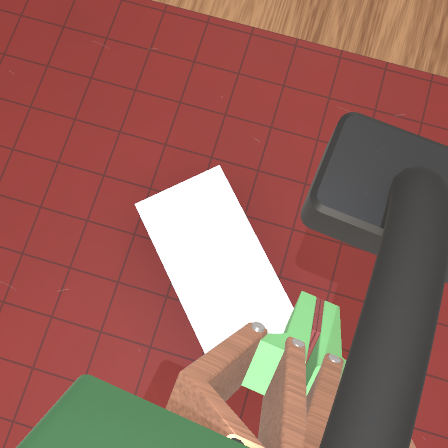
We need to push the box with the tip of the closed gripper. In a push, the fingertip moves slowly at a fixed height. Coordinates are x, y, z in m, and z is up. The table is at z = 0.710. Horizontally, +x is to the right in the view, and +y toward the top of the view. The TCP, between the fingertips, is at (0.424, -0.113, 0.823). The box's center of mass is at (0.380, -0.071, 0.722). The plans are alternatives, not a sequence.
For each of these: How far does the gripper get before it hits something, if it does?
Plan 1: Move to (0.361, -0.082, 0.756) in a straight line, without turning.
All the way
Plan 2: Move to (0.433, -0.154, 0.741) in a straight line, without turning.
All the way
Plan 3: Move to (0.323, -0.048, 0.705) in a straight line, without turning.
About 0.121 m
